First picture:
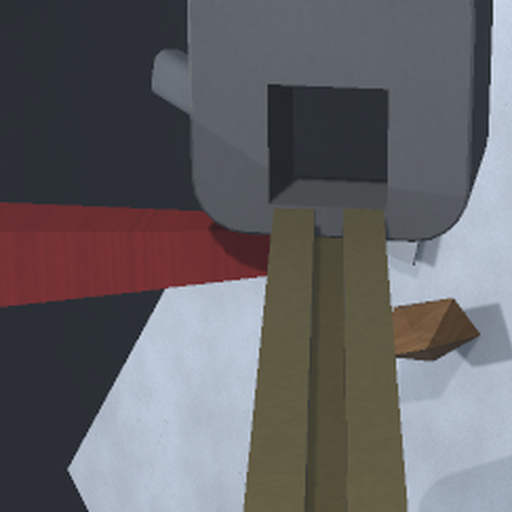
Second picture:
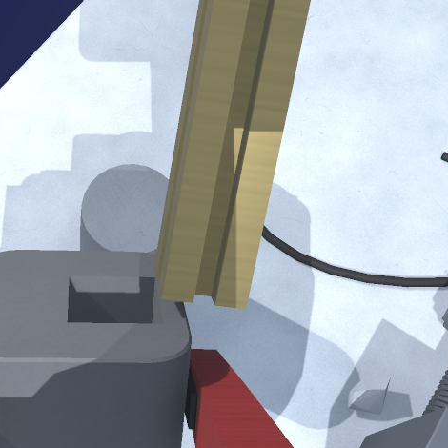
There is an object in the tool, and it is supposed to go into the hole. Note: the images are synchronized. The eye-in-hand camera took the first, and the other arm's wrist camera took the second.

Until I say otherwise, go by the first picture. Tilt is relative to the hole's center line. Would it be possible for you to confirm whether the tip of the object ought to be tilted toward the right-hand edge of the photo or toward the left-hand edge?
It ought to be tilted toward the right-hand edge.
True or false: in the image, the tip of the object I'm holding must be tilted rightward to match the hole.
True
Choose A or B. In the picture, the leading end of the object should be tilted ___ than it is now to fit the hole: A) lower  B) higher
A
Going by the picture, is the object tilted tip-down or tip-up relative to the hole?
tip-up
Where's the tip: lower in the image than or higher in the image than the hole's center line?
lower
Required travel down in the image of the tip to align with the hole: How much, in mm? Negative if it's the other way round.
-15.3
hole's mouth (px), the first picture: (327, 147)
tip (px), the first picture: (328, 259)
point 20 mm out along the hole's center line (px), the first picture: (303, 176)
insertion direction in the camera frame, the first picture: [0.08, -0.34, 0.94]
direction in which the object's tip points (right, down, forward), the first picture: [-0.07, -0.44, 0.89]
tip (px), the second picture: (197, 288)
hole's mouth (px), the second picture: (113, 298)
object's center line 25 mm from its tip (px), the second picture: (222, 155)
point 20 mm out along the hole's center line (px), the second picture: (118, 197)
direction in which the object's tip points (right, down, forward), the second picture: [-0.15, 0.95, 0.27]
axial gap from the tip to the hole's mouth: 2.1 mm
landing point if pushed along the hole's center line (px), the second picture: (196, 298)
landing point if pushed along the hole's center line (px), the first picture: (330, 256)
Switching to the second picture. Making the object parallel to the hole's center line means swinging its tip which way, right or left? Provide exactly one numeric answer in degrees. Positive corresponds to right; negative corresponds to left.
5
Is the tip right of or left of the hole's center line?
right
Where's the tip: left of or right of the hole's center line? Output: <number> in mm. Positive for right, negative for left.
15.1
